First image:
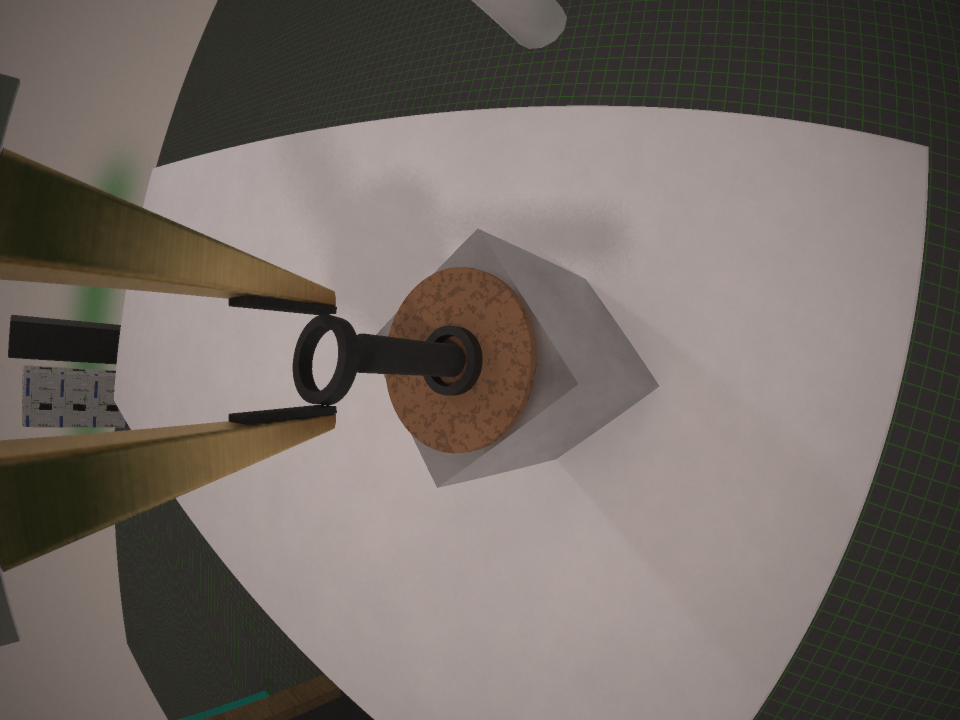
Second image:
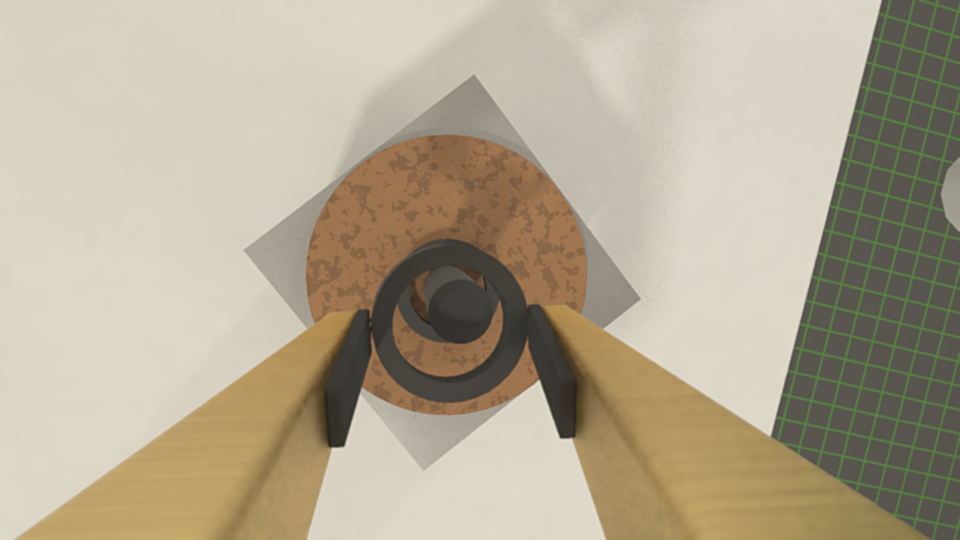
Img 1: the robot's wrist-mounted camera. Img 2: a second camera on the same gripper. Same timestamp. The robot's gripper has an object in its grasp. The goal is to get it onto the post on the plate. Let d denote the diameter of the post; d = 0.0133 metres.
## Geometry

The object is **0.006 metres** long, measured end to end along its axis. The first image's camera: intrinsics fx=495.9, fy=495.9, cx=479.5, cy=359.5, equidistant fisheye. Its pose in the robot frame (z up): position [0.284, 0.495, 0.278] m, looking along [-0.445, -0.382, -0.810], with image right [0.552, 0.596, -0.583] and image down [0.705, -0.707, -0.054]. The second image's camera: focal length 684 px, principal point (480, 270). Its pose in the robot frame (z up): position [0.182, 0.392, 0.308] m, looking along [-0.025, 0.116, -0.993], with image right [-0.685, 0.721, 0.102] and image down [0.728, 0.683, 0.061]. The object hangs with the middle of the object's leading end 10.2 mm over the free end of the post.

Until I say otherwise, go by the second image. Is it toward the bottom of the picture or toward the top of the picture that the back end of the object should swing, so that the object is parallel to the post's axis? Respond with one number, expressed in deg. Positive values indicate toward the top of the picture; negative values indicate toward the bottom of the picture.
0
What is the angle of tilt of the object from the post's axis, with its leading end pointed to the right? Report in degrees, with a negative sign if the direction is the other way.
-5
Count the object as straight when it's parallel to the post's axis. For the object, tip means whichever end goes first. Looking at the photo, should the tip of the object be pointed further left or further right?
It should be pointed further right.
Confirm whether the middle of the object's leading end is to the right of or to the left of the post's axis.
left
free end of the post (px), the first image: (356, 352)
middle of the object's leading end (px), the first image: (331, 361)
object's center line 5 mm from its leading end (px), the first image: (318, 358)
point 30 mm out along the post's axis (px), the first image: (279, 346)
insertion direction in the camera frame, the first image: [0.58, 0.05, 0.81]
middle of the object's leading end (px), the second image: (447, 320)
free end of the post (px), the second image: (461, 313)
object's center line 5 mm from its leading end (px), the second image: (451, 324)
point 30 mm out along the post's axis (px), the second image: (475, 336)
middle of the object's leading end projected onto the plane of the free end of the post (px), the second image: (444, 313)
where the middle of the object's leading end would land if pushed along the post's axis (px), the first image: (355, 362)
